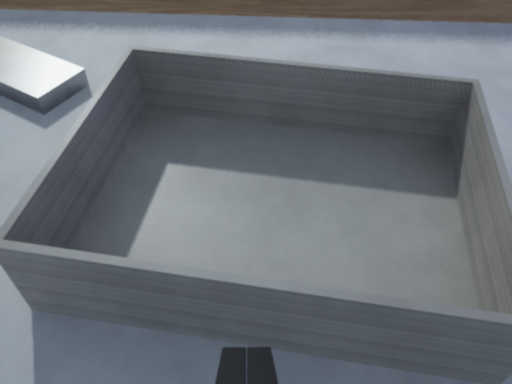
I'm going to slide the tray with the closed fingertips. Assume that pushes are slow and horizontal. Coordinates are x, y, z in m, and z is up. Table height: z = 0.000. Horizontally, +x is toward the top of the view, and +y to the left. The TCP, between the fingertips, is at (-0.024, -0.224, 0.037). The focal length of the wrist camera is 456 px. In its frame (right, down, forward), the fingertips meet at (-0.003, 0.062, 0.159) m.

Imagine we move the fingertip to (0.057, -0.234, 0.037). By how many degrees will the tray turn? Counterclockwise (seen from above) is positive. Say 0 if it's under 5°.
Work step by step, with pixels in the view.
The push goes from (246, 368) to (270, 197).
In the view, it goes mostly up.
The center of mass is at (277, 194). Projected to the push's height, it's at (279, 166).
The push's line passes through the center of mass.
Pushing up, through the center of mass, slides it with almost no turn.
Answer: 0

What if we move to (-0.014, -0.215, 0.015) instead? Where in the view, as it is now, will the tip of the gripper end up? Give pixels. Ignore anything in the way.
(225, 365)

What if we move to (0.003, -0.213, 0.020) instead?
(221, 318)
